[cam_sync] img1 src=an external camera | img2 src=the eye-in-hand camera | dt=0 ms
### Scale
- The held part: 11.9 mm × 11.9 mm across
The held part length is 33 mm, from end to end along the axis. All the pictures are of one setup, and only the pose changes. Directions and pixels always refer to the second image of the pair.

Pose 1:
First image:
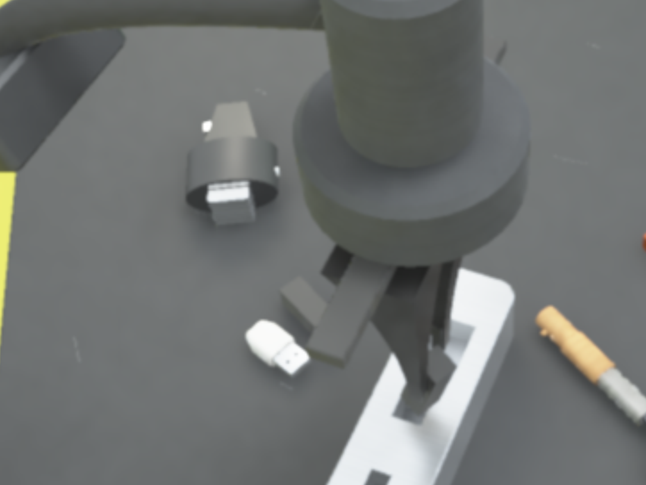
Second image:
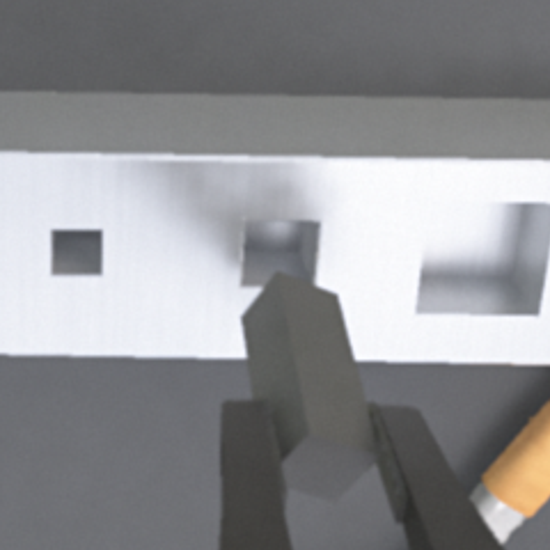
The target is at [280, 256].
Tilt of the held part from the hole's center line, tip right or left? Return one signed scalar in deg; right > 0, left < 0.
5
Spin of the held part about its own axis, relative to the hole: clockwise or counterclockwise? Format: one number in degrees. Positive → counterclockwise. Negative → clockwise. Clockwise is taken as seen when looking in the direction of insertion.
-25
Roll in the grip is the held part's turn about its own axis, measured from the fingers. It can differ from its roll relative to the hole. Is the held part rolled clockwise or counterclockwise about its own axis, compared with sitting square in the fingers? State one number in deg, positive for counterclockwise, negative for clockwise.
-26
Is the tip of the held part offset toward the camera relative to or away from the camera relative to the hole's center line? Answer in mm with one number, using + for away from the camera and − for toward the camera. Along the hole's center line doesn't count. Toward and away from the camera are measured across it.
3.8
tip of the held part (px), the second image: [288, 305]
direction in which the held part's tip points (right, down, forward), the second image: [0.01, -0.59, 0.81]

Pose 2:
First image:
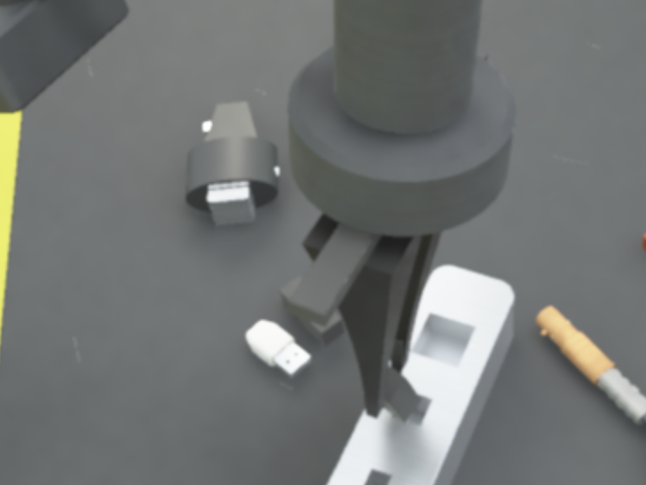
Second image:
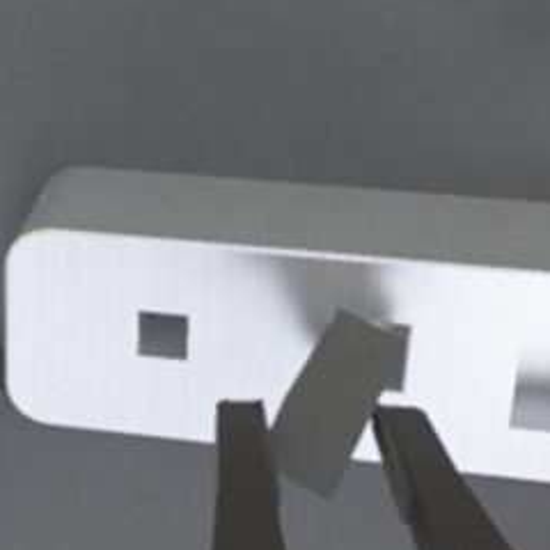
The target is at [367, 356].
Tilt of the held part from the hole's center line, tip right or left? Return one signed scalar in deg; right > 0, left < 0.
15
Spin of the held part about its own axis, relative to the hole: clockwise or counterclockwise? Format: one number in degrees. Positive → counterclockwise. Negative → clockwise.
-16
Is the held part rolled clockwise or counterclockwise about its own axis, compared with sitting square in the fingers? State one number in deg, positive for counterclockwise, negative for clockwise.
-17
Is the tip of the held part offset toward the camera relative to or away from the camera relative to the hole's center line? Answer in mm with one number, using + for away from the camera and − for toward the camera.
-3.5
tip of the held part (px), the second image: [359, 352]
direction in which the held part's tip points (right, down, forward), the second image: [0.44, -0.25, 0.86]

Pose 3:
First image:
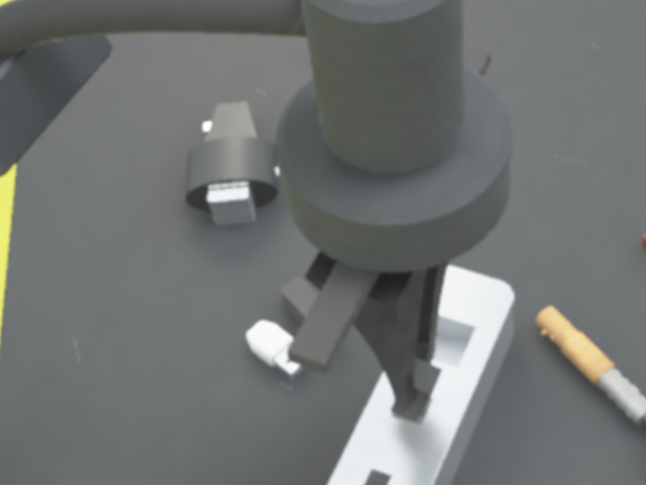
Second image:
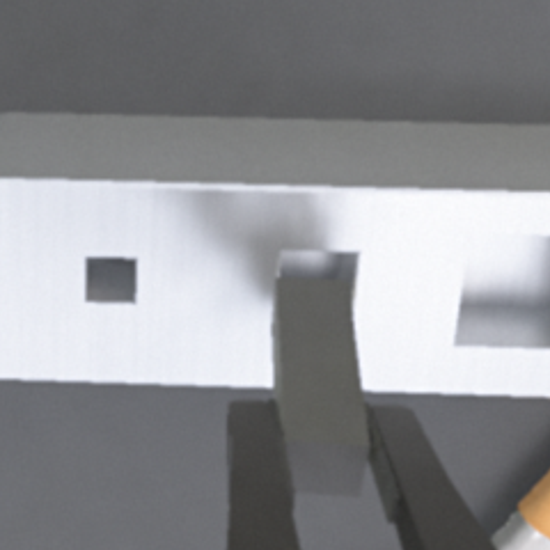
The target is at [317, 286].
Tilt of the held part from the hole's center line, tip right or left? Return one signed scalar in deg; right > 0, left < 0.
9
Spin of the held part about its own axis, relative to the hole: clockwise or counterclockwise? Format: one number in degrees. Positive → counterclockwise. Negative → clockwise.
1
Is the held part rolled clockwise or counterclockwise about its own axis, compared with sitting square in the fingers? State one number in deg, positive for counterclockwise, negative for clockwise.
2
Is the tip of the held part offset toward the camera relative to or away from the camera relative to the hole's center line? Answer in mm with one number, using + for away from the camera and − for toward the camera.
-0.9
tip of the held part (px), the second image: [309, 304]
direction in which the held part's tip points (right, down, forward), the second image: [0.11, -0.60, 0.80]

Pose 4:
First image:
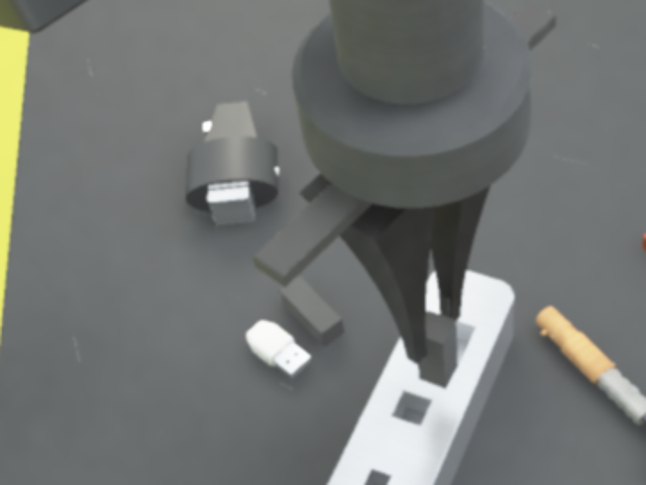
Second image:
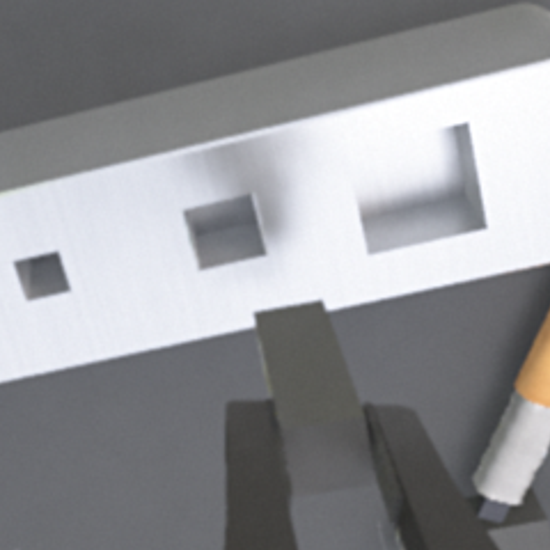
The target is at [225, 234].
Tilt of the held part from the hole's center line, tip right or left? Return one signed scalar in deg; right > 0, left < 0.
-1
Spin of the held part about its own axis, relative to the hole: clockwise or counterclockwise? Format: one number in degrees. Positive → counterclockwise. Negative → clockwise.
-3
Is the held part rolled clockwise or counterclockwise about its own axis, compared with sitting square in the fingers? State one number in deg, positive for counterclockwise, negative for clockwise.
13
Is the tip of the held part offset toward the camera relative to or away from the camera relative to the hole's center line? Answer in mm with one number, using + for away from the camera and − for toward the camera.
9.8
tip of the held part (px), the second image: [292, 335]
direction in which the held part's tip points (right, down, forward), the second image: [0.03, -0.36, 0.93]
